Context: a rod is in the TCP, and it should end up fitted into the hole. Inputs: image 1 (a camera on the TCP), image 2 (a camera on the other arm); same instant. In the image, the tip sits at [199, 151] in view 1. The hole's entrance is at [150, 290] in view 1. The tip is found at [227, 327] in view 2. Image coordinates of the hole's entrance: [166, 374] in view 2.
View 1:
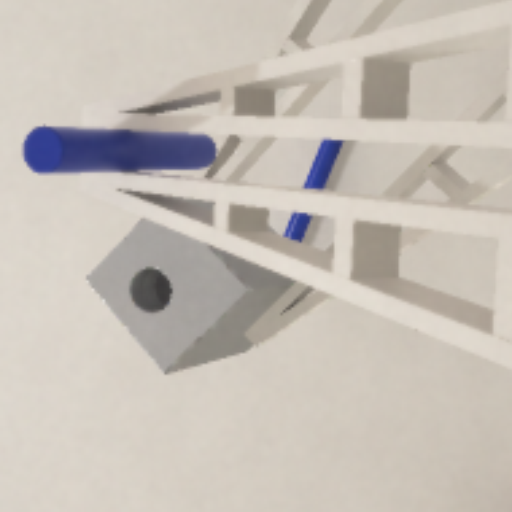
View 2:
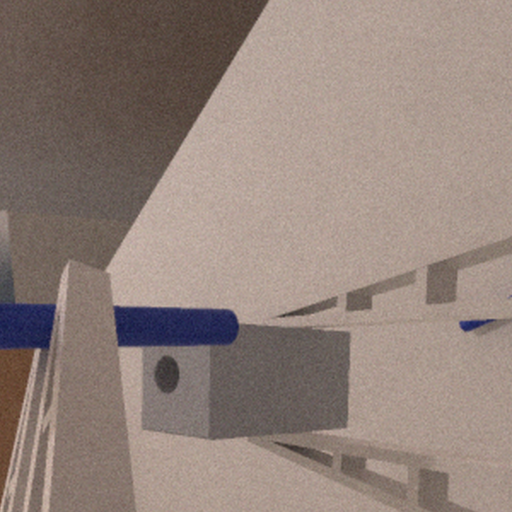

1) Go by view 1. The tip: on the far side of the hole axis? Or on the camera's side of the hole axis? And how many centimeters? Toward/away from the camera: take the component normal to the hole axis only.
camera's side, 1.19 cm
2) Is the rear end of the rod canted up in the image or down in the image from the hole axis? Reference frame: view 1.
down
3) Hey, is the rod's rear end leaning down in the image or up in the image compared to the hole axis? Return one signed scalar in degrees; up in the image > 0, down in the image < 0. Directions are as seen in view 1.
-4
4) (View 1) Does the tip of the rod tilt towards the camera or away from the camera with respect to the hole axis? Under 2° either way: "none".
none
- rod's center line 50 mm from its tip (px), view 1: [53, 150]
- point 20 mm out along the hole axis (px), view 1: [100, 295]
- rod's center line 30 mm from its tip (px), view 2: [67, 326]
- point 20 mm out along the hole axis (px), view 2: [84, 374]
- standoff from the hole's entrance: 0.78 cm
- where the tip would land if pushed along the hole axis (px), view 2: [259, 329]
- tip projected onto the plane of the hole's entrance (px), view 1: [216, 154]
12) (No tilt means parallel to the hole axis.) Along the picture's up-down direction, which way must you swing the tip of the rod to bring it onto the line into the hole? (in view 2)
Downward
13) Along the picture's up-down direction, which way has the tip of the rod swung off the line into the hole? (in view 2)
Upward
